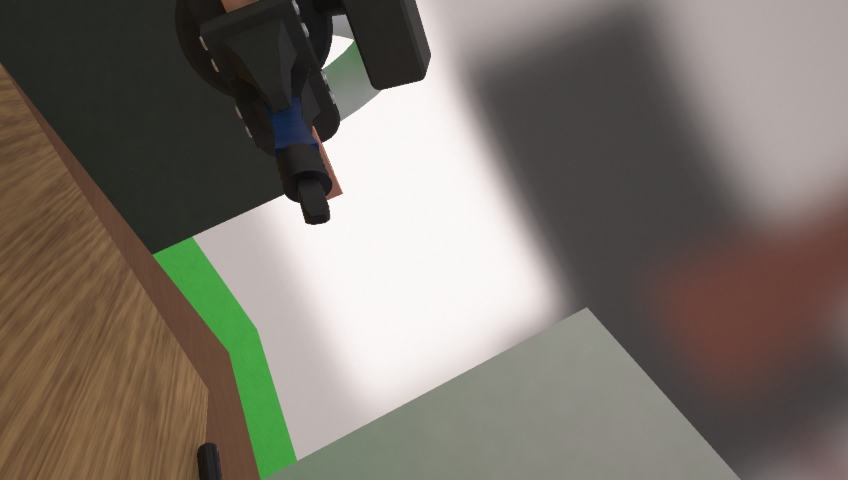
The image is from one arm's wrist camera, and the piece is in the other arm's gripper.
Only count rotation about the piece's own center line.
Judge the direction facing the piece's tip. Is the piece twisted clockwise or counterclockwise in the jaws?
clockwise

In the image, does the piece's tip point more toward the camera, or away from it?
toward

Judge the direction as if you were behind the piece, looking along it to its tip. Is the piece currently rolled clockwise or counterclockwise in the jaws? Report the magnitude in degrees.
counterclockwise, 16°
